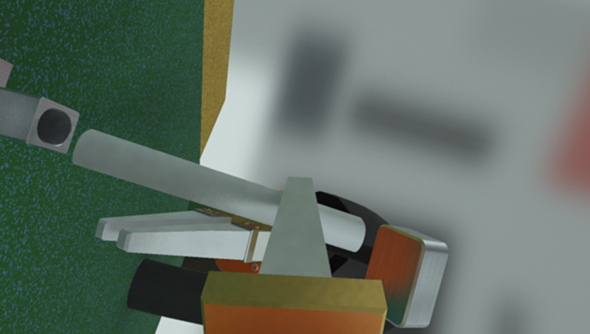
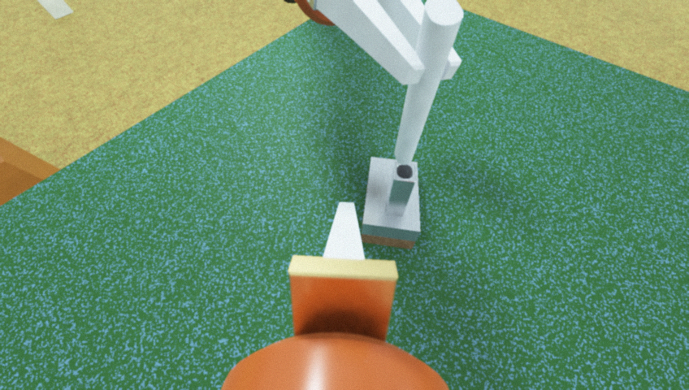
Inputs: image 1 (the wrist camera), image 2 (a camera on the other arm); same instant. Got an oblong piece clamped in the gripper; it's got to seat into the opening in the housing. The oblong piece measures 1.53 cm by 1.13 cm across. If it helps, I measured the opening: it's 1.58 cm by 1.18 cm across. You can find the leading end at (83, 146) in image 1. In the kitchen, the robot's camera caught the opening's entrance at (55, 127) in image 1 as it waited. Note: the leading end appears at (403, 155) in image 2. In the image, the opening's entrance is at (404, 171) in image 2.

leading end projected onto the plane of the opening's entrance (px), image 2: (399, 168)
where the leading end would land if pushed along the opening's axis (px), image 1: (48, 137)
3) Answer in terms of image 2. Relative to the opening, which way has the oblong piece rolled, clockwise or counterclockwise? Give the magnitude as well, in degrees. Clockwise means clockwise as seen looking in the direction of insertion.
counterclockwise, 21 degrees
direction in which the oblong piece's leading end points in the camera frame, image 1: [-0.93, -0.32, -0.17]
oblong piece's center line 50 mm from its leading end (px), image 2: (416, 108)
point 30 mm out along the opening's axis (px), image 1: (134, 147)
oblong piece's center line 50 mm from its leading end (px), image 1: (227, 192)
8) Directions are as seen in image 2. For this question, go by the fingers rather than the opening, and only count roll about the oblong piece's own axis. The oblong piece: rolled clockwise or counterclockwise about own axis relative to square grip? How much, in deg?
clockwise, 11 degrees
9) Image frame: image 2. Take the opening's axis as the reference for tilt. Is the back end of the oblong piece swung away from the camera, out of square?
No
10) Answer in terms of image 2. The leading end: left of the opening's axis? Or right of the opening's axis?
left
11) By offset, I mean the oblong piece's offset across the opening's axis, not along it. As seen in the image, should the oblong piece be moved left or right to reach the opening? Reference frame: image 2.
Right
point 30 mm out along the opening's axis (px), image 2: (414, 139)
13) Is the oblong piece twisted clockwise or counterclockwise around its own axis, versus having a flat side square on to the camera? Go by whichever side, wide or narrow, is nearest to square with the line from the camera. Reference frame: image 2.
counterclockwise
